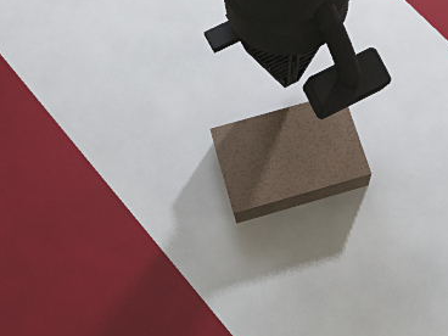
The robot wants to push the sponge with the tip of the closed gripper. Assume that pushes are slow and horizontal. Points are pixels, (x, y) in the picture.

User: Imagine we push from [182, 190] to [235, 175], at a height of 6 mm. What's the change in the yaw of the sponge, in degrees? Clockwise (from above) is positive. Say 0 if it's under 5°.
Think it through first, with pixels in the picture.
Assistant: In the picture, it goes mostly right.
The center of mass is at [290, 157].
The push's line passes through the center of mass.
Pushing right, through the center of mass, slides it with almost no turn.
Answer: 0
